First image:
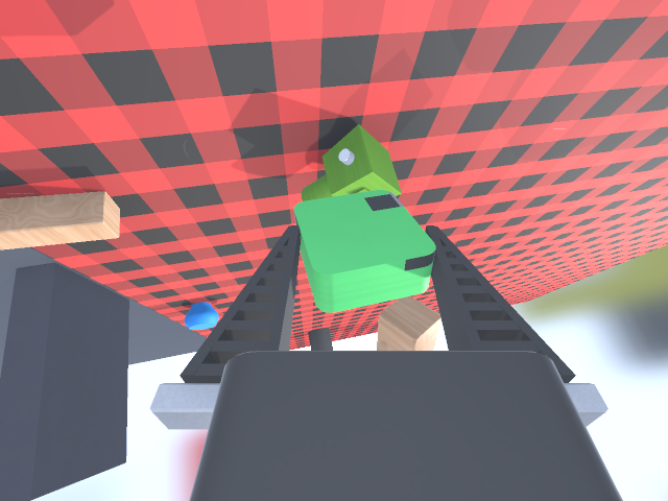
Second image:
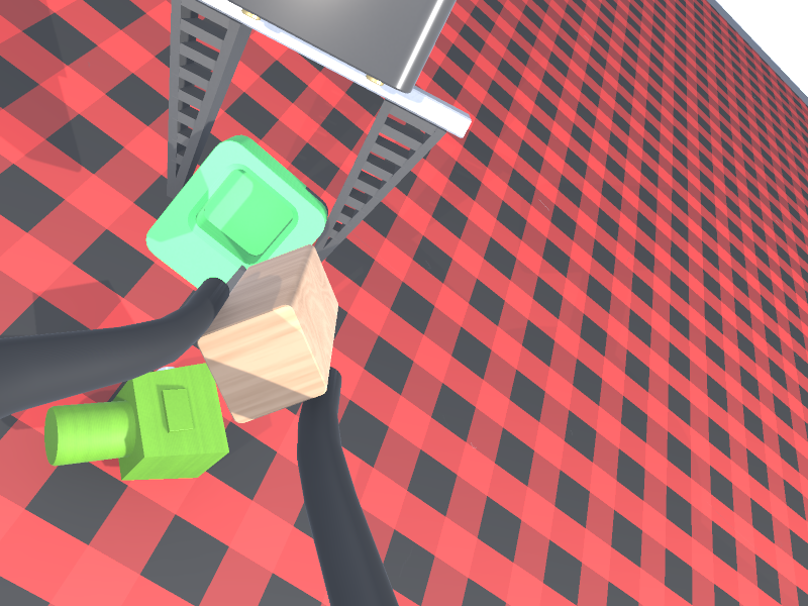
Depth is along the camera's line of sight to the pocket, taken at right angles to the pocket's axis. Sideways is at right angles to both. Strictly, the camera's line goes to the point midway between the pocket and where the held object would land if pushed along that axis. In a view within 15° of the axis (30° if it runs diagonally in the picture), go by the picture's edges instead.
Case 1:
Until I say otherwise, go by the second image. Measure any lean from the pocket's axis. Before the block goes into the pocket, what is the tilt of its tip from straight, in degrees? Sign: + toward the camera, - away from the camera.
-3°
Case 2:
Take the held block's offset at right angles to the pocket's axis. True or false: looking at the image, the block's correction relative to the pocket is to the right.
False
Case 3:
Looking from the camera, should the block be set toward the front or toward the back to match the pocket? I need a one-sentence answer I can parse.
It should be set toward the front.
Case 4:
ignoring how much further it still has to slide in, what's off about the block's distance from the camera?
it's too far
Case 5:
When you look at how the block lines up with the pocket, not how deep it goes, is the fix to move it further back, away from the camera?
No
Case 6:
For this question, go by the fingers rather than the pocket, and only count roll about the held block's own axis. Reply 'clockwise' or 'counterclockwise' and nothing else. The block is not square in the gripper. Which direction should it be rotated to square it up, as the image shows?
counterclockwise
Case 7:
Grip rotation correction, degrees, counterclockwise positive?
+28°
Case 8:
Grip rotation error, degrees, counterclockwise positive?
-28°
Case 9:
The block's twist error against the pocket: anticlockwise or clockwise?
The twist error is clockwise.
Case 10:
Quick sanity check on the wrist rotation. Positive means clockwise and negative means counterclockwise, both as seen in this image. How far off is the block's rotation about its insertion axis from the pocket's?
28°
